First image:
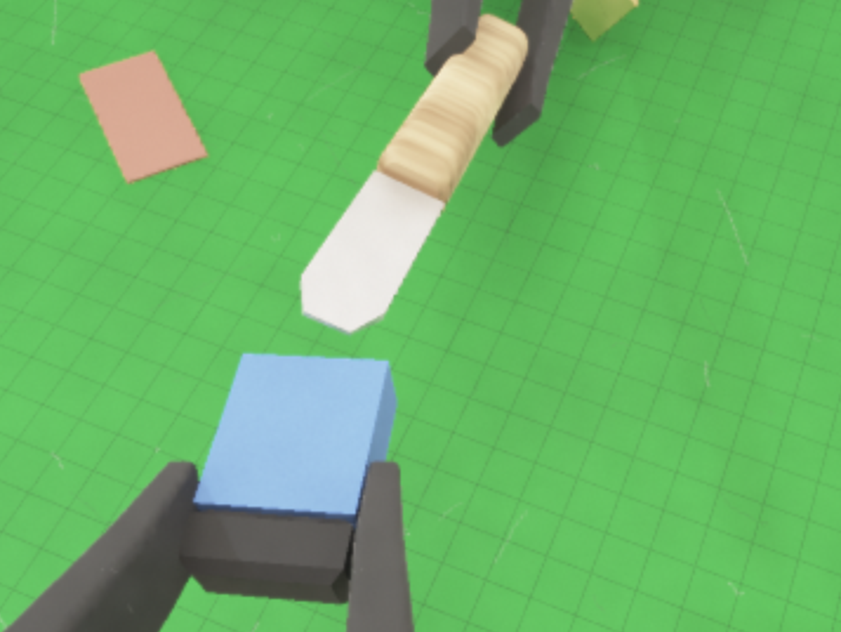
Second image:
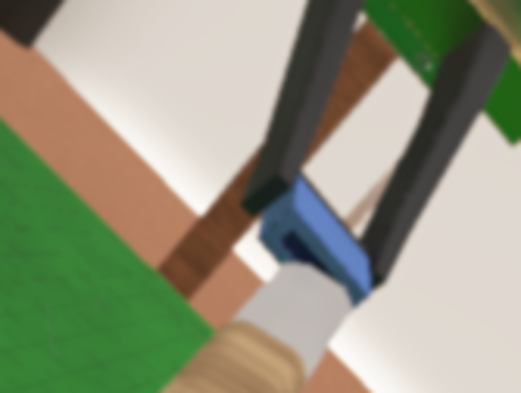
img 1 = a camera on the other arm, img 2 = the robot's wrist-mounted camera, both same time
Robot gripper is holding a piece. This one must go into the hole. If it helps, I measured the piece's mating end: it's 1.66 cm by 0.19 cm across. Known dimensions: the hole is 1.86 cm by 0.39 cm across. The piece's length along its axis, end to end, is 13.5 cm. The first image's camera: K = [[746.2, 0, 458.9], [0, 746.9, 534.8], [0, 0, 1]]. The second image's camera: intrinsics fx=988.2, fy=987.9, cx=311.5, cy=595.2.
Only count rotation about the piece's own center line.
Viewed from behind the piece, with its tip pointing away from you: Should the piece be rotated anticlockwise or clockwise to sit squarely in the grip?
anticlockwise
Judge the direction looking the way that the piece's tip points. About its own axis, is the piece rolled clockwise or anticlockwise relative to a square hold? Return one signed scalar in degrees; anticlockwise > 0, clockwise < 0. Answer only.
-29
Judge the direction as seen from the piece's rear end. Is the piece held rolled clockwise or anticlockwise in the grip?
clockwise
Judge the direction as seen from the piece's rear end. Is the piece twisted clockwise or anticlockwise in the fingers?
clockwise
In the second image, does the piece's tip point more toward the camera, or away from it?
away
